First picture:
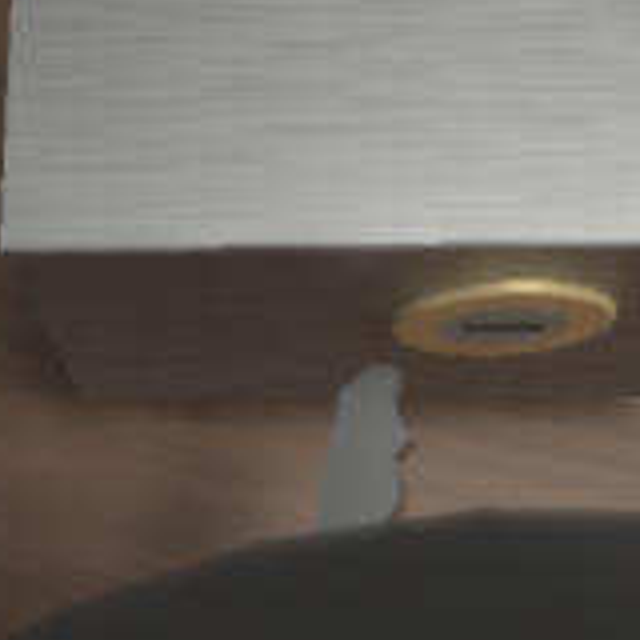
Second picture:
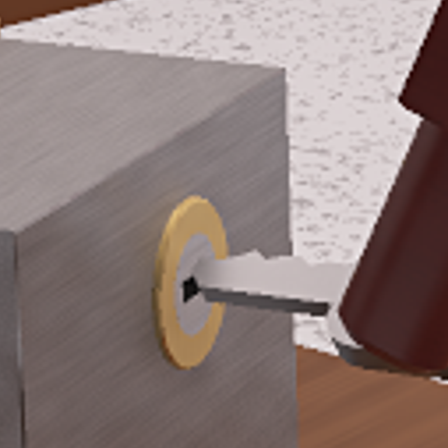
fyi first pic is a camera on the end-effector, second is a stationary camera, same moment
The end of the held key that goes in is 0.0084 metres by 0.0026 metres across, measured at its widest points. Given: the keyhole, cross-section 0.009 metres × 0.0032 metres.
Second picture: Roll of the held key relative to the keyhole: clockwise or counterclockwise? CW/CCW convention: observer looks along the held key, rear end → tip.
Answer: Counterclockwise
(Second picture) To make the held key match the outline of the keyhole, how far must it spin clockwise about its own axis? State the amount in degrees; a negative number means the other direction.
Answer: 24
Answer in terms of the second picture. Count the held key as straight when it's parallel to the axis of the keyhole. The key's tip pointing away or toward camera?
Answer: away
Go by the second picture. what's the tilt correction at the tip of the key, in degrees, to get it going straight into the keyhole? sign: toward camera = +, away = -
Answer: +13°
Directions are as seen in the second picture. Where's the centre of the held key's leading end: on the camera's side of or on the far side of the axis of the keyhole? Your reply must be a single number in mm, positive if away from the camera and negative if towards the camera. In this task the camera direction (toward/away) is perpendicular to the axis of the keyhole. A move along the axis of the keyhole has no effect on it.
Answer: -15.3
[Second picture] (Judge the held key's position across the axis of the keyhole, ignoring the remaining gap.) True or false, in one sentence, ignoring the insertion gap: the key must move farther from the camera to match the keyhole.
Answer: True, it must move farther from the camera.
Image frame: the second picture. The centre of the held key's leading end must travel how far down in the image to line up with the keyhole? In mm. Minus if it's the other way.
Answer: 1.8
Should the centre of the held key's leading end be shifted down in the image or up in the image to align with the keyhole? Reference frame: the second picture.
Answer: Down
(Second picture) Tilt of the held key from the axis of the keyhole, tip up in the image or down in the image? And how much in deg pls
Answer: Down, 1 degree
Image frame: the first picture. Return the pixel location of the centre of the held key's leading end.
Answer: [386, 371]
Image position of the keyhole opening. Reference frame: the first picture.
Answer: [501, 327]
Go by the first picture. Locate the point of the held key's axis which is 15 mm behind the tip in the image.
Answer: [363, 508]
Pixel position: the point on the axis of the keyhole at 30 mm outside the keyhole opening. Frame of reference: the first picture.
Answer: [517, 600]
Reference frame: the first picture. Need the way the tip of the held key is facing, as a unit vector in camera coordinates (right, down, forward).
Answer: [0.21, -0.93, 0.31]
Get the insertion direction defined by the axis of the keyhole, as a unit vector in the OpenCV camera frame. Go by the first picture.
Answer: [0.00, -0.97, 0.23]
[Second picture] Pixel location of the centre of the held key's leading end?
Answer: [198, 271]
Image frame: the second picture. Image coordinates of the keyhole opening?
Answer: [195, 284]
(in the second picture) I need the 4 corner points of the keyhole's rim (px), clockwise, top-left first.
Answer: [182, 282], [208, 264], [208, 285], [182, 304]
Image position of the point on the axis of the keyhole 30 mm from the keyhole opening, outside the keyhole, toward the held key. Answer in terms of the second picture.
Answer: [401, 315]
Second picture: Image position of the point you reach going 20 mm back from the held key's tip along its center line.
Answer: [324, 287]
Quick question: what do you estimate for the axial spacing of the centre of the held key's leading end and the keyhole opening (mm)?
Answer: 6.8 mm
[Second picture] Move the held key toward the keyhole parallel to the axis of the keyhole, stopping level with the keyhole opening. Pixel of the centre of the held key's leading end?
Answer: [153, 264]
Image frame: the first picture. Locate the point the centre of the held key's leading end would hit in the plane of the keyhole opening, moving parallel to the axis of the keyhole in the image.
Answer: [384, 309]
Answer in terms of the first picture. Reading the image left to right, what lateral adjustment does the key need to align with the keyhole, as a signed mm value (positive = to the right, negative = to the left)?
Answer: +12.3 mm
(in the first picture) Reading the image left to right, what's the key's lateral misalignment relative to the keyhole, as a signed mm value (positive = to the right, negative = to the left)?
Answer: -12.3 mm
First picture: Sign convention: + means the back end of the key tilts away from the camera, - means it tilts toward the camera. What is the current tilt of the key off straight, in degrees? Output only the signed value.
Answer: -7
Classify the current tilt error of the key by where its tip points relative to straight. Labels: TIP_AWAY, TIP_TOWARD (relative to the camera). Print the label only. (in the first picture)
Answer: TIP_AWAY
